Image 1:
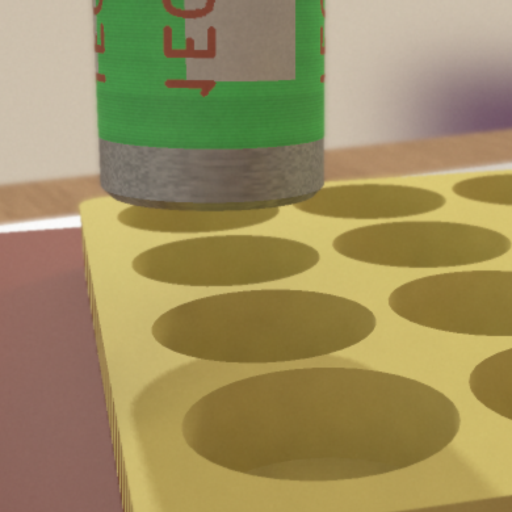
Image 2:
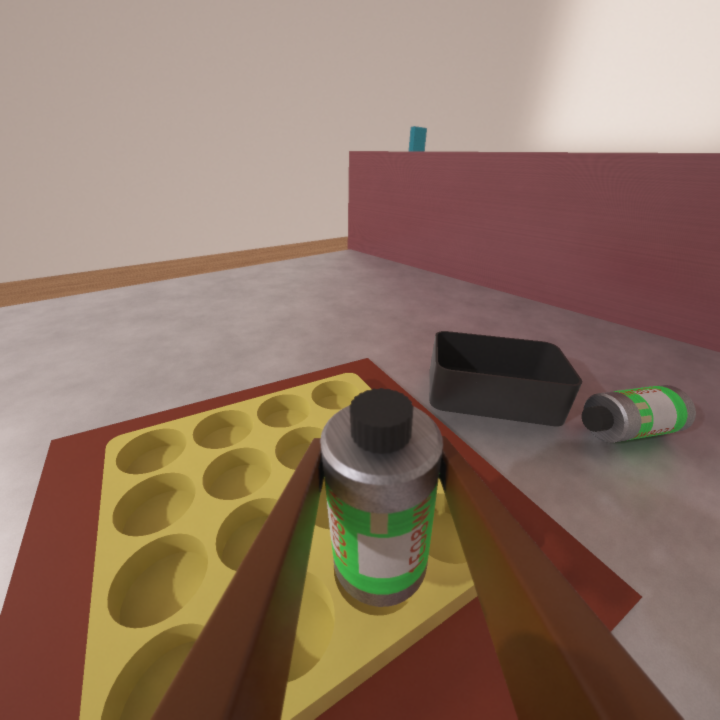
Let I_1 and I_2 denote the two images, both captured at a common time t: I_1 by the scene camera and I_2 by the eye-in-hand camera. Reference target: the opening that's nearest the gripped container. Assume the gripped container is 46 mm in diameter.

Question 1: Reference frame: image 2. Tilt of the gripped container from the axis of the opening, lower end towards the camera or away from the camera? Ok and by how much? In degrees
0 degrees
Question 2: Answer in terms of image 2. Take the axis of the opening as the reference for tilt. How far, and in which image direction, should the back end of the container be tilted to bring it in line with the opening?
3° to the right
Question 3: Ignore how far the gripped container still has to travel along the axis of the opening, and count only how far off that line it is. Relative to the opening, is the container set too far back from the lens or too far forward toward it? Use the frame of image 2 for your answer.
Too far forward toward the lens, 10.0 mm.
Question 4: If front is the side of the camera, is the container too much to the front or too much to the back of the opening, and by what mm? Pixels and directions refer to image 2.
Too much to the front, 10.0 mm.
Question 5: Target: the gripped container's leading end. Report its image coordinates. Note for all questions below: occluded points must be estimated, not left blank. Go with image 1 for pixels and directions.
(213, 192)
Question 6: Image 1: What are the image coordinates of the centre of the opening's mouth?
(264, 322)
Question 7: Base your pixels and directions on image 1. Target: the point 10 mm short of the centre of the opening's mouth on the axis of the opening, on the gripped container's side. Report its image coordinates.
(263, 278)
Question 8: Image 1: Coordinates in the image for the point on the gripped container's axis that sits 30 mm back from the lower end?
(211, 45)
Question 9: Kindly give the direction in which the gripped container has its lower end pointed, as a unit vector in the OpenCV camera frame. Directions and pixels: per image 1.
[-0.02, 0.97, 0.26]
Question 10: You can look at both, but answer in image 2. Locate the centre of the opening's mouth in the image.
(376, 566)
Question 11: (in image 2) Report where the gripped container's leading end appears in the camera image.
(380, 556)
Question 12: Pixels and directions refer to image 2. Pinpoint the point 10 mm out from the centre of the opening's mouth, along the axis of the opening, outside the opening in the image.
(377, 556)
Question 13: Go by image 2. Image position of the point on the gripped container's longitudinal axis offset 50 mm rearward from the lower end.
(380, 487)
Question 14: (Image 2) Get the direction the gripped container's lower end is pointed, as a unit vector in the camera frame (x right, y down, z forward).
[0.02, 0.87, 0.49]
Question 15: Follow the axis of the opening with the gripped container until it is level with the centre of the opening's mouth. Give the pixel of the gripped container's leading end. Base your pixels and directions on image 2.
(376, 586)
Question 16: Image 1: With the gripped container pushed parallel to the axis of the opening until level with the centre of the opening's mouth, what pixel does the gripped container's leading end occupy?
(220, 319)
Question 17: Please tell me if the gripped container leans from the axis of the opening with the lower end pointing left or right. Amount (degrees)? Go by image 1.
left, 2 degrees
